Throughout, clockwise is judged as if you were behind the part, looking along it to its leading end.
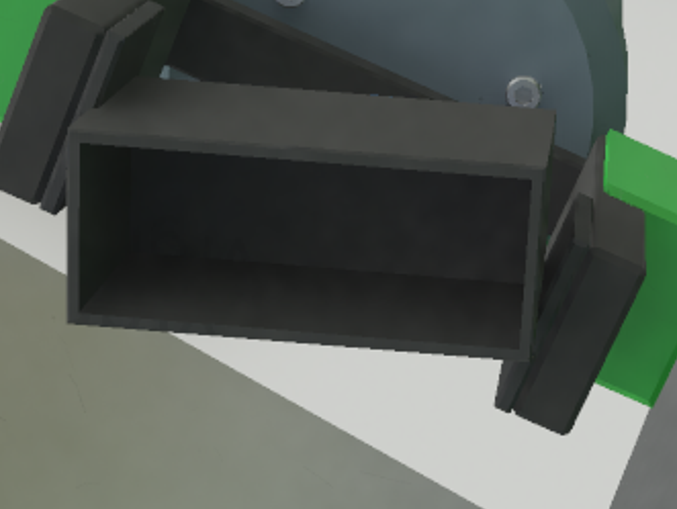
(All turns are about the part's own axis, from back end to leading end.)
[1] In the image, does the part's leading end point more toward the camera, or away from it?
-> toward
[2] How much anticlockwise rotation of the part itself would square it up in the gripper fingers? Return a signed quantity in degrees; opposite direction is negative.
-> 19.9
